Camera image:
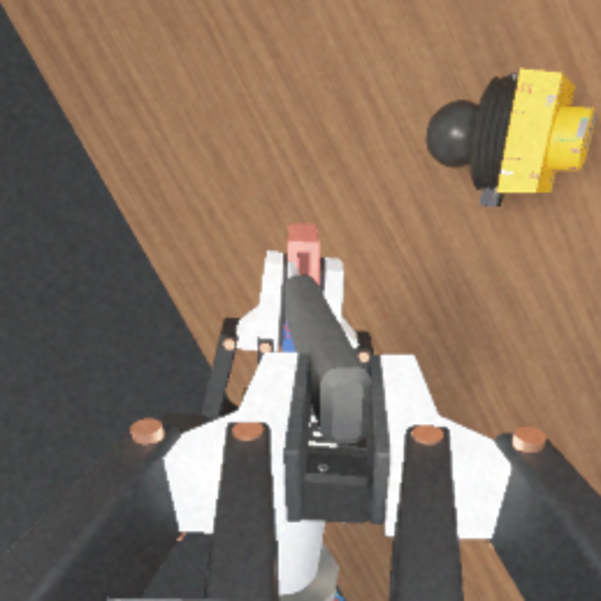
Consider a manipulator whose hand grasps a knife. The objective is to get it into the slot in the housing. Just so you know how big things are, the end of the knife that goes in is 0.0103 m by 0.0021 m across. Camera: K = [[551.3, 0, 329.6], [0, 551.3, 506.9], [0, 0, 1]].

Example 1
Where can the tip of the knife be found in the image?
[288, 272]

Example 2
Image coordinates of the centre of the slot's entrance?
[303, 270]

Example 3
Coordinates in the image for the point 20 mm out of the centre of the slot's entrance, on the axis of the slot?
[304, 284]

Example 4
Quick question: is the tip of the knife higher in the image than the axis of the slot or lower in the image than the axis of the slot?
Higher

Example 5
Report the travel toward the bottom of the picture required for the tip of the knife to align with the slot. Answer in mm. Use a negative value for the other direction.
3

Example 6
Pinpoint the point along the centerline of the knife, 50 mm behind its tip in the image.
[306, 313]

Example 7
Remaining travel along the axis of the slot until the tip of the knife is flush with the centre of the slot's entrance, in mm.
Hard to tell from nearly end-on: roughly 12 to 36 mm. A side view would help.

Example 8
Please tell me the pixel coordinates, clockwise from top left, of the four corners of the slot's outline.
[297, 252], [309, 252], [310, 288], [298, 288]

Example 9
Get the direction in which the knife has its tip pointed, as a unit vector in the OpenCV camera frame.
[-0.15, -0.57, 0.81]

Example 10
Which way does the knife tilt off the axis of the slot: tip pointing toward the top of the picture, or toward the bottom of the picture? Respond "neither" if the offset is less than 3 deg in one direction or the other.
neither

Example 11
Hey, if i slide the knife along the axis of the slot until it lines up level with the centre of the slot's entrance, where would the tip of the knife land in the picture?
[289, 260]

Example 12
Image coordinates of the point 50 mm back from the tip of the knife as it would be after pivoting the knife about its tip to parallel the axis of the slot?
[286, 318]

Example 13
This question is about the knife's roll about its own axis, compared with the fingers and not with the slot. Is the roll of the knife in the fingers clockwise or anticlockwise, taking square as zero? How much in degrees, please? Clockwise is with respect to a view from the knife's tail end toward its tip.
0 deg

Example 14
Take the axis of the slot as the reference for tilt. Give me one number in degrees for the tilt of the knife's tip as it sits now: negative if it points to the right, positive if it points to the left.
+6°

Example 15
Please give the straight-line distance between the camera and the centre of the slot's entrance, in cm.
22.6 cm
